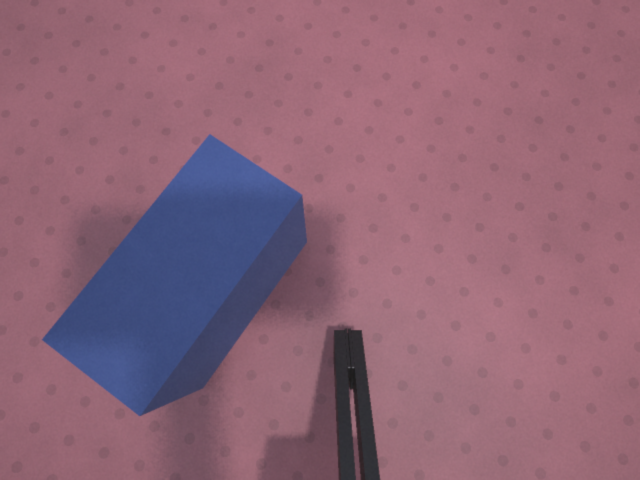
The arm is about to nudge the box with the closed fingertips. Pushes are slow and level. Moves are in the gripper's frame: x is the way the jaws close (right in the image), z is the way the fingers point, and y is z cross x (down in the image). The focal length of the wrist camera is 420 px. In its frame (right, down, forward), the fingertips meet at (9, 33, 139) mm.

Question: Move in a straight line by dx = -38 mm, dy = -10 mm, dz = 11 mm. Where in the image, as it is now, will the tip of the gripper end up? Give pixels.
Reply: (234, 293)

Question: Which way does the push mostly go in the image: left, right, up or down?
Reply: left

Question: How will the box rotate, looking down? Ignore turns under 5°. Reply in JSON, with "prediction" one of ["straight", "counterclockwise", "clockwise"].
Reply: {"prediction": "straight"}

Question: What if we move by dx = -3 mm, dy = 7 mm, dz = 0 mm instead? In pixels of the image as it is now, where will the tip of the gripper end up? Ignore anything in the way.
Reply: (336, 353)
